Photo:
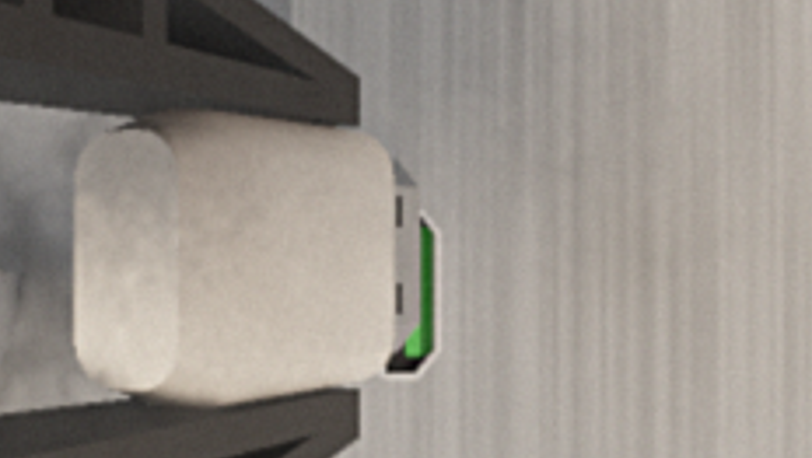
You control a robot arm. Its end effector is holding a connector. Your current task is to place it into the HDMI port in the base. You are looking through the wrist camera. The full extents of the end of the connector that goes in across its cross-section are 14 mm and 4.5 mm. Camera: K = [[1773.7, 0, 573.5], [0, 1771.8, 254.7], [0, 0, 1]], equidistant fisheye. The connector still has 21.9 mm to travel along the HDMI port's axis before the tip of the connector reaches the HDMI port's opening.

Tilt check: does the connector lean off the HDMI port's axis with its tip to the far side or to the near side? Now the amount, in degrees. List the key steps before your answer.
Tip at (392, 255)
30 mm back along its center line: (195, 258)
If it were straight, that would be at (195, 255)
The difference has a component of 0.1 px to the far side
At about 15.12 px/mm, that's 0.1 / 15.12 = 0.0 mm
Its back end leans asin(0.0 / 30) = 0° that way
=> 0 degrees

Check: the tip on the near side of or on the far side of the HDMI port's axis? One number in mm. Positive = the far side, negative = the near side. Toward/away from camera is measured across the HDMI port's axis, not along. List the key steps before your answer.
Tip at (392, 255), HDMI port at (409, 291)
Gap along the axis ≈ 21.9 mm
Pushed straight in, it lands at (490, 255)
Its miss has a component of 82.0 px to the near side
Scale that way ≈ 10.95 px/mm
Offset = 82.0 / 10.95 = 7.5 mm
=> -7.5

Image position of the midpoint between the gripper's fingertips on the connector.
(298, 257)

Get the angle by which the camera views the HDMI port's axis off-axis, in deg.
22 degrees
